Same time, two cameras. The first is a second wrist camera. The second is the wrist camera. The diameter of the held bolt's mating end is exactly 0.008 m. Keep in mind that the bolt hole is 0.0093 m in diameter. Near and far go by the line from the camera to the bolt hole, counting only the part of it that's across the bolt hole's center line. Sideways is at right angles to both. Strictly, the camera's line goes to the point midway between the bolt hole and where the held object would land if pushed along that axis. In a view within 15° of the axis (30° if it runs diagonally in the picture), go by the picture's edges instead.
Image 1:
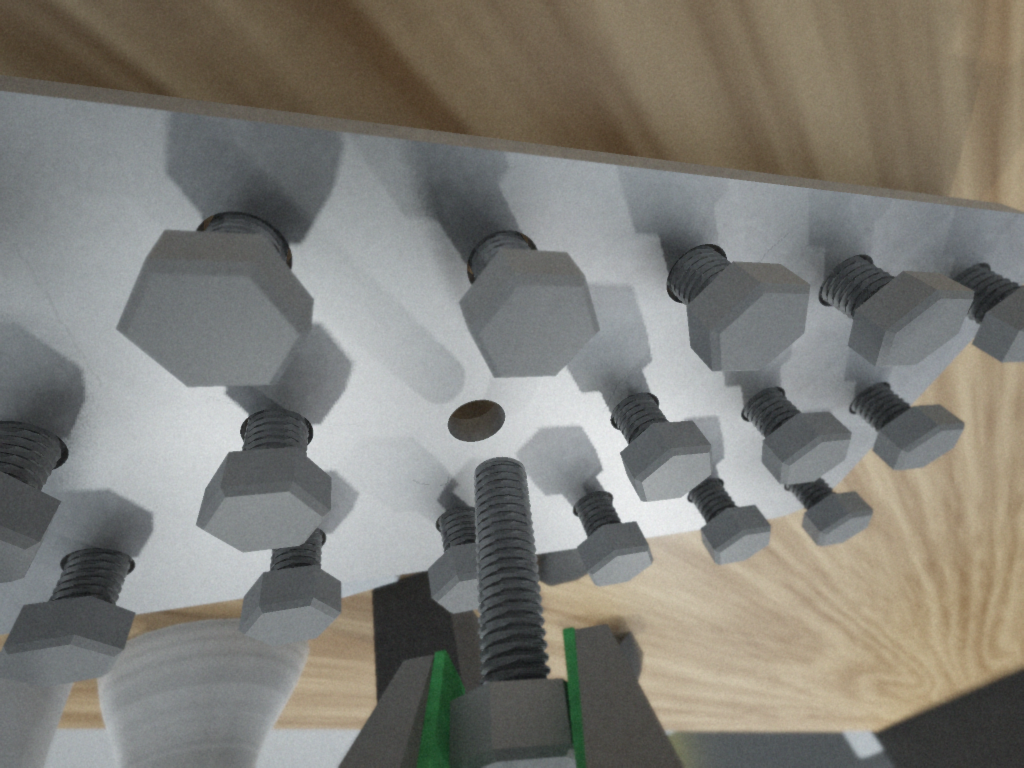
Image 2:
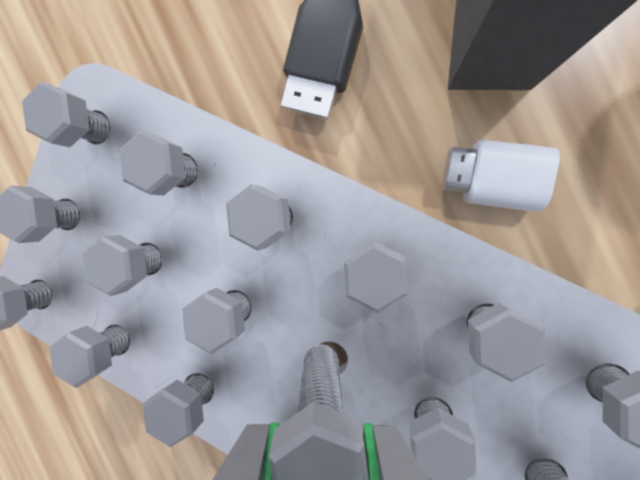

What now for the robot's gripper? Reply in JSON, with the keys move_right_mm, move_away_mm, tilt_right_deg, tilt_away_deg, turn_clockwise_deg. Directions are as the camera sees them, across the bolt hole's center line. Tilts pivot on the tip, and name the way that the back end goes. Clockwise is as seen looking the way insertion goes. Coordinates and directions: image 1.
{"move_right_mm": -1.2, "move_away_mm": -3.1, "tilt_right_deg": 10, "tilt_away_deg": -1, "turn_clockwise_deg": 0}
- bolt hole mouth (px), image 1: (476, 421)
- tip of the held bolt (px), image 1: (499, 471)
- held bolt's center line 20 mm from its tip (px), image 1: (510, 608)
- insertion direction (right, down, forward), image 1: [-0.25, -0.64, 0.73]
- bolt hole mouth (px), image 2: (330, 358)
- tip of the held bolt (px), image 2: (321, 360)
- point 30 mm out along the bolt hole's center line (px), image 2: (302, 433)
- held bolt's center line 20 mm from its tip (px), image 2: (320, 410)
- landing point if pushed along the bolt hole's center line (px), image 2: (327, 346)
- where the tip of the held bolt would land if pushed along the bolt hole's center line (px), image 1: (487, 432)
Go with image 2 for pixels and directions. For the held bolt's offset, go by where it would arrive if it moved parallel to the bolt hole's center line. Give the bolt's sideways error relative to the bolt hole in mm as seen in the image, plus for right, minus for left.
-1.9 mm
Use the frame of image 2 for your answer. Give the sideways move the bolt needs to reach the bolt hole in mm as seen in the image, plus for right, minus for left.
+1.9 mm
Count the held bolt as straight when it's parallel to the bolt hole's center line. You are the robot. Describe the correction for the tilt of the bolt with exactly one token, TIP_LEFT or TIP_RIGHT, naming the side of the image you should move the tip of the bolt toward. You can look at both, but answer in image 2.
TIP_RIGHT
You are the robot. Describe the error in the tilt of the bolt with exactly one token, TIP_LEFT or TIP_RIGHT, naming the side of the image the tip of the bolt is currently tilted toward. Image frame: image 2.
TIP_LEFT
